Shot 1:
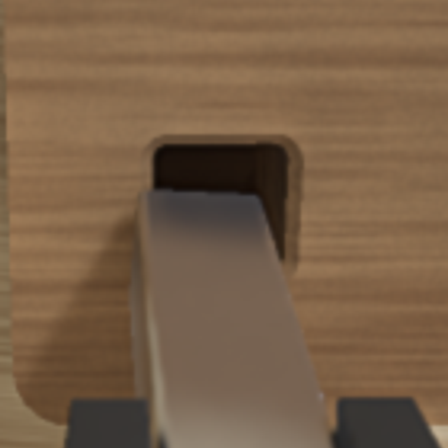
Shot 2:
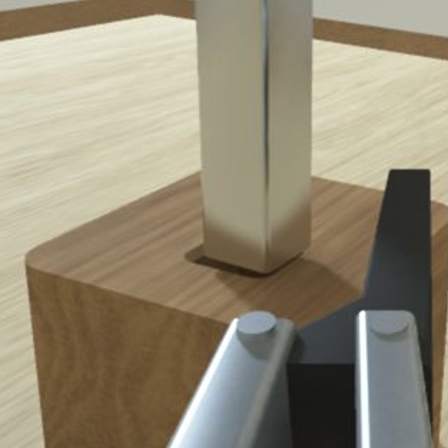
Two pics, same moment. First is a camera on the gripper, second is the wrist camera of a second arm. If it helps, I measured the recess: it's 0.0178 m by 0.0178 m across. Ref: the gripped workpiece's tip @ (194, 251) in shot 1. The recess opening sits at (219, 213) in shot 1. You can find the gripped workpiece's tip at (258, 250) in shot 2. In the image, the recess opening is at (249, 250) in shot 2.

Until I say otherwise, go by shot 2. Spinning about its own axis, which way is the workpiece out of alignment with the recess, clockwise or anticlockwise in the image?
It's out clockwise.
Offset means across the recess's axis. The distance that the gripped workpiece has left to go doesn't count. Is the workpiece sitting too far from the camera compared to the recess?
No
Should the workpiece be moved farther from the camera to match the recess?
Yes
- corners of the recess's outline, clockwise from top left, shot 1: (152, 147), (291, 146), (285, 277), (150, 277)
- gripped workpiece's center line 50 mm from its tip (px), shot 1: (223, 412)
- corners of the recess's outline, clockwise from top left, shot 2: (187, 257), (238, 227), (307, 243), (261, 276)
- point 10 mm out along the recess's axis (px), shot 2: (248, 206)
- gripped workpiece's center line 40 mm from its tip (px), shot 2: (255, 57)
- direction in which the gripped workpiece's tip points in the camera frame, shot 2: [-0.05, 0.94, 0.33]
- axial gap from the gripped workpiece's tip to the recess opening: 2.3 mm
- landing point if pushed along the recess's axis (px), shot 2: (258, 260)
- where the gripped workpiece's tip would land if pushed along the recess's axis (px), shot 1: (193, 246)
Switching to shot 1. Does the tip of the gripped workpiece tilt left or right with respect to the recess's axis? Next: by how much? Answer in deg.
0 deg
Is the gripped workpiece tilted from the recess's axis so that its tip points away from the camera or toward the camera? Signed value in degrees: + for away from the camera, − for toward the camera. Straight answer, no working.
0
